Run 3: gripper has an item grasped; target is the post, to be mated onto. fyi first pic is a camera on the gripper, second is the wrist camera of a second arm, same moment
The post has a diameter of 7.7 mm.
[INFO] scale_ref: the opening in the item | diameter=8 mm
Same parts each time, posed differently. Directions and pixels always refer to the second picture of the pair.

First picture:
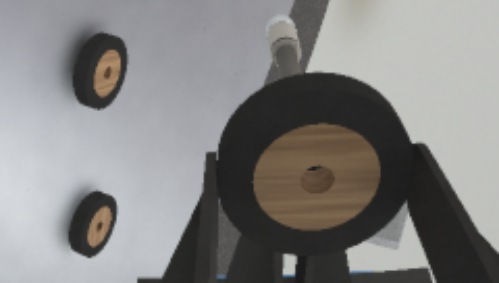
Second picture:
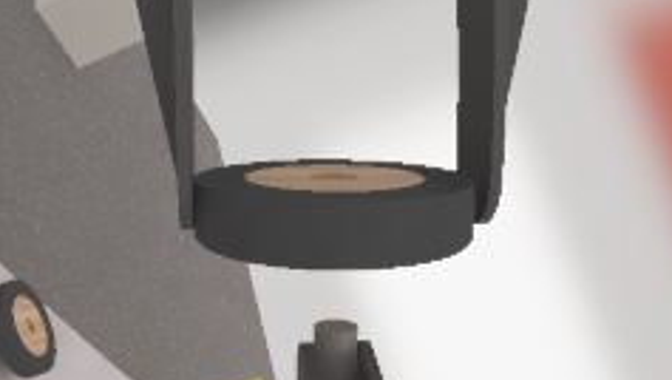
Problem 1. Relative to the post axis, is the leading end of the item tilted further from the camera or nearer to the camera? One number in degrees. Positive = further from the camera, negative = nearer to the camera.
0

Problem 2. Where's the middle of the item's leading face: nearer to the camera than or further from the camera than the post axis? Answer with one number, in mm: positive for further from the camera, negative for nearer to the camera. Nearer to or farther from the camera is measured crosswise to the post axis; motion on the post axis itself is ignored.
+4.0

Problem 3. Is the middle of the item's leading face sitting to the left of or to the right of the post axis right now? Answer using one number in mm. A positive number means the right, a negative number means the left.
-0.7

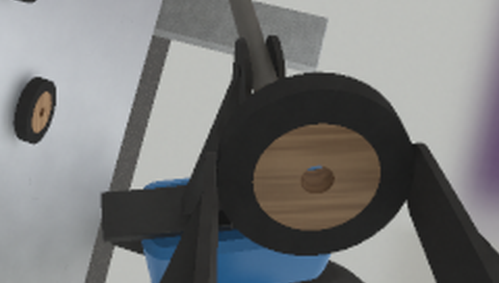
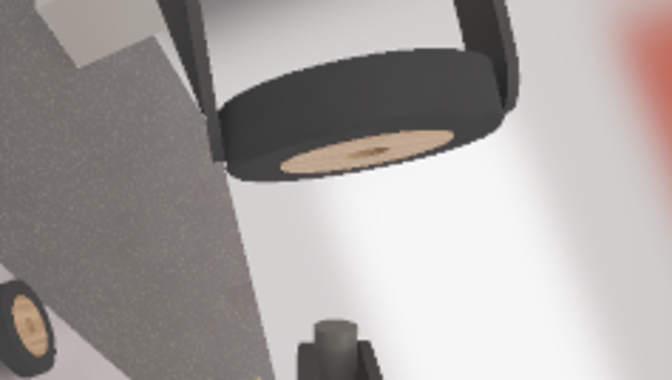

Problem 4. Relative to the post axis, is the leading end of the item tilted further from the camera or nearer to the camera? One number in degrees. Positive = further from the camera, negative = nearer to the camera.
-16

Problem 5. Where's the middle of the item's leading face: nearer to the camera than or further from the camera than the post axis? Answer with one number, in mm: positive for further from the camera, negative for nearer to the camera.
+4.2

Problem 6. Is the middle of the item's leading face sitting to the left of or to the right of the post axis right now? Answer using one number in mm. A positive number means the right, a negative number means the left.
+4.7

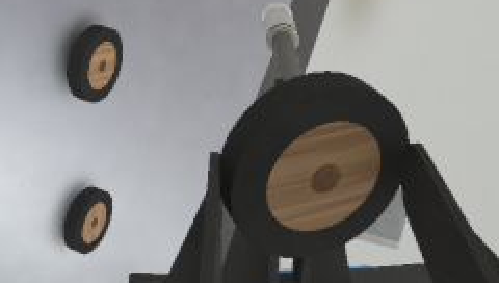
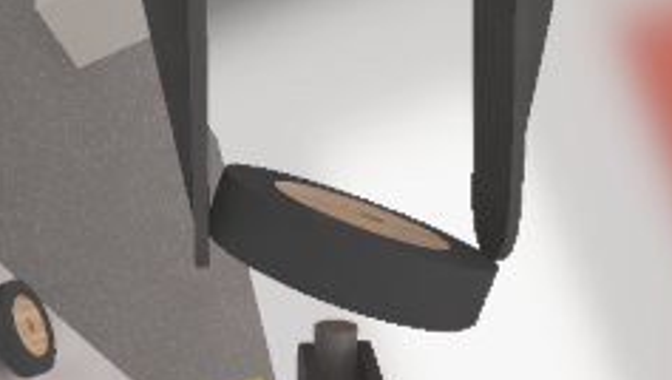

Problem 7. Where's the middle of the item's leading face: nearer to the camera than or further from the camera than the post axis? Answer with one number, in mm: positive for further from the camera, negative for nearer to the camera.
-2.8

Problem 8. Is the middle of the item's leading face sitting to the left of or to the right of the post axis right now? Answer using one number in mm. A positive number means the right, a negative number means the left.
+0.7

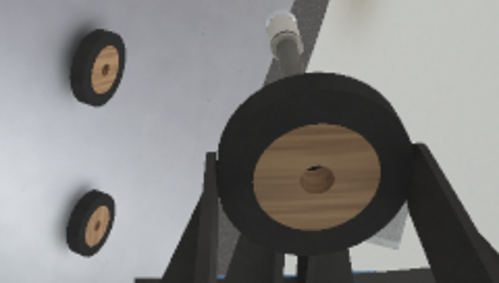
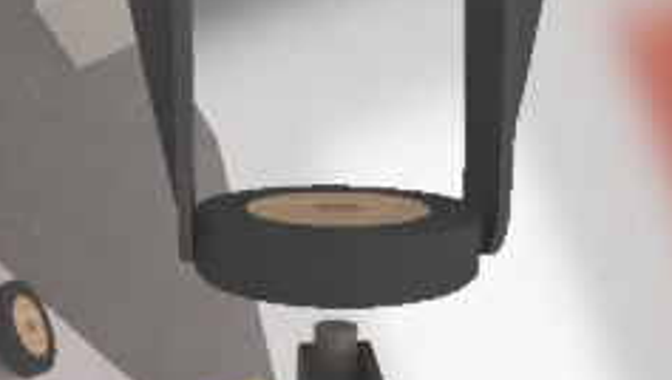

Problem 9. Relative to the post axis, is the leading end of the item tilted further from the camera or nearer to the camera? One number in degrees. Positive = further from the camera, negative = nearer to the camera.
0

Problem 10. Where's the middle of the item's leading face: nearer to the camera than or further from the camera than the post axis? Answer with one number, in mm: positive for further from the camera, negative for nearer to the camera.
0.0

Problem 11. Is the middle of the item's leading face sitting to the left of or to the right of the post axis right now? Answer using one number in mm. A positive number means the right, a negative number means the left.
0.0

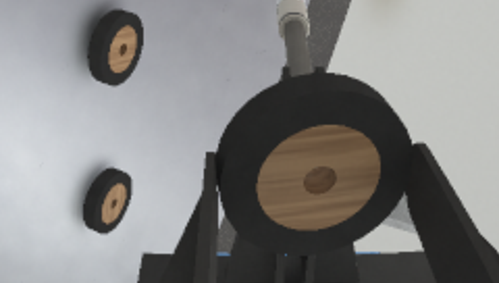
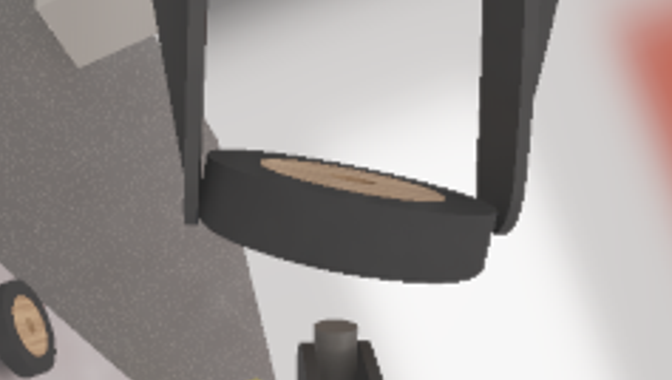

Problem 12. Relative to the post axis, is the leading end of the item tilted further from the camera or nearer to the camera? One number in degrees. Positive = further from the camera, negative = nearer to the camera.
-2

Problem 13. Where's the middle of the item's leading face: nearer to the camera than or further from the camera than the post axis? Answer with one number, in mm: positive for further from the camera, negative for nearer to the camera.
-2.9

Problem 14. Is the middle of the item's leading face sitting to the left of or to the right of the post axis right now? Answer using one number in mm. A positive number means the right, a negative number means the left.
+0.4
